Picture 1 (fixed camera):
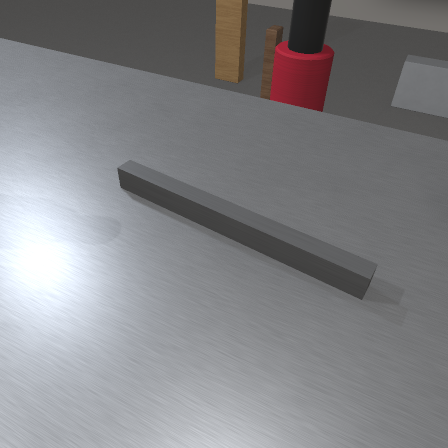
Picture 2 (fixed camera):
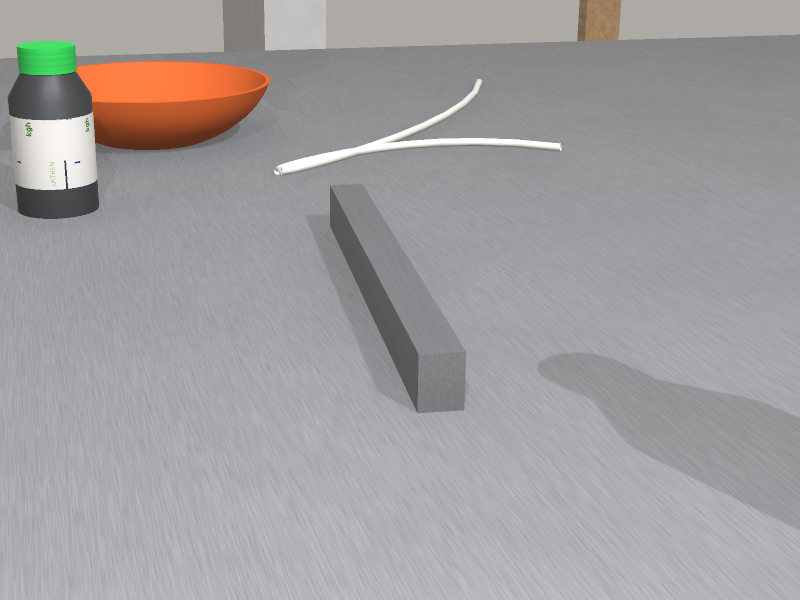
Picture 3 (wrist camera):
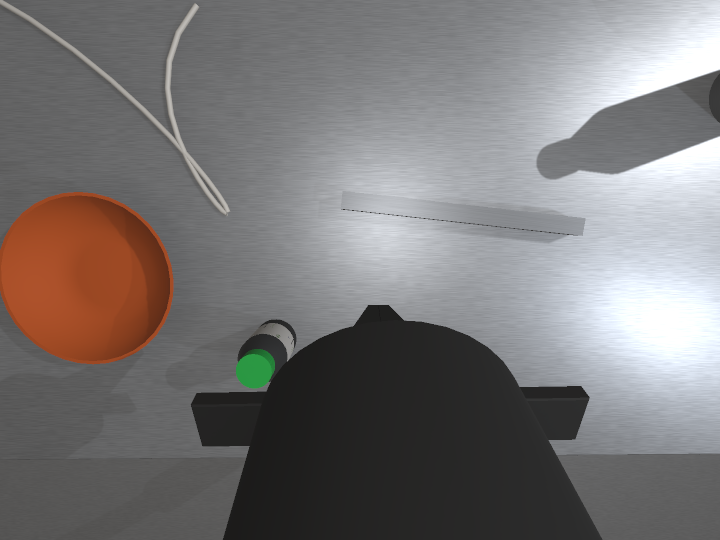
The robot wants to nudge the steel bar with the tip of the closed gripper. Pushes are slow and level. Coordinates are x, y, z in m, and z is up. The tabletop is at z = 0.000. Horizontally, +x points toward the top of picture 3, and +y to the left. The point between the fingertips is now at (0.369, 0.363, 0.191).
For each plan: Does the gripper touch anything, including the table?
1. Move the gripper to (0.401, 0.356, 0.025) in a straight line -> No.
